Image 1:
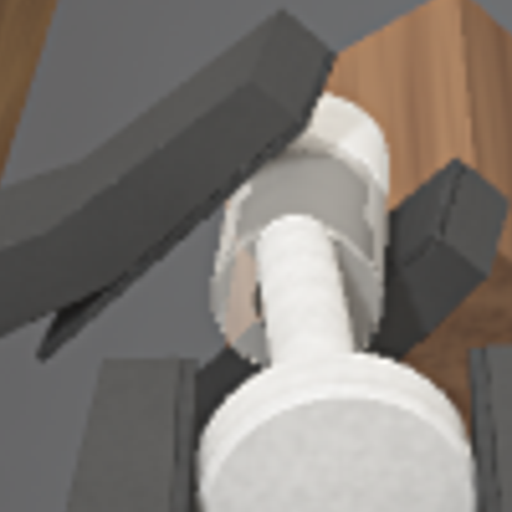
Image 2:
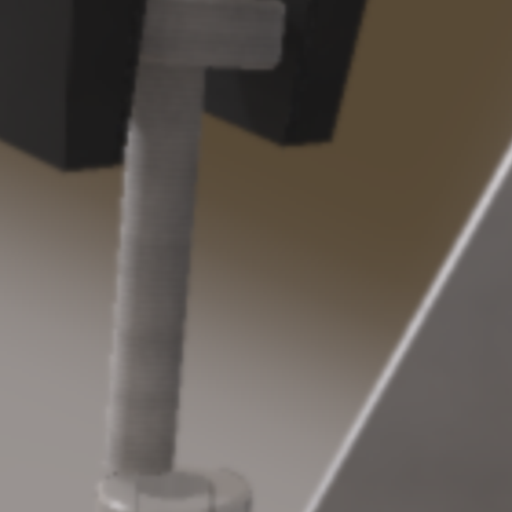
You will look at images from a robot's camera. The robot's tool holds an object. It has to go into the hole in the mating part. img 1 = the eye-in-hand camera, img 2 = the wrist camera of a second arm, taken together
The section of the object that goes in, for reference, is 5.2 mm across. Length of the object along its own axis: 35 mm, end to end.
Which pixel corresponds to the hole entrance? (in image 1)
[296, 301]

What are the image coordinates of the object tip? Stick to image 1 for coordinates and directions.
[295, 251]

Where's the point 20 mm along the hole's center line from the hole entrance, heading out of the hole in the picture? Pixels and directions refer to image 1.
[279, 449]

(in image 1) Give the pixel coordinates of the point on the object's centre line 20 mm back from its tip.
[319, 390]

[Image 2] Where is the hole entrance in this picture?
[174, 485]

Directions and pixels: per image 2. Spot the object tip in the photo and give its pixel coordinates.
[139, 466]

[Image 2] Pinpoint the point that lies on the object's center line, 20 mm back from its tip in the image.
[159, 199]

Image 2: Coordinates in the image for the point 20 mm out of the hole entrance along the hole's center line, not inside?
[172, 218]

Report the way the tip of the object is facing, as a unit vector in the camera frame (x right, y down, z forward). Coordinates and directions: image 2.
[-0.08, 0.96, 0.28]

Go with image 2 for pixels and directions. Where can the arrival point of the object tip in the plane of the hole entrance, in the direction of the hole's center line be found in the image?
[139, 471]

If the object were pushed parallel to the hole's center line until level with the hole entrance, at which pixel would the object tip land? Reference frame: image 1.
[295, 248]

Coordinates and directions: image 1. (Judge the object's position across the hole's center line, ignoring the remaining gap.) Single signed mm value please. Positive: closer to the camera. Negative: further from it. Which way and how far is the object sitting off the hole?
4.0

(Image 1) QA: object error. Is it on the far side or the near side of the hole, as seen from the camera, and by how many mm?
Near side, 4.0 mm

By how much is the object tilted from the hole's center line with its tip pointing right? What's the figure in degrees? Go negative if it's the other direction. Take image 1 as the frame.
-7

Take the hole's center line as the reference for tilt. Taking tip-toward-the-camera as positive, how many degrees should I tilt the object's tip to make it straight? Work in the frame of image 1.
2 degrees

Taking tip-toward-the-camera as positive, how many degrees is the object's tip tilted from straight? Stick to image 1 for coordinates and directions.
-2 degrees
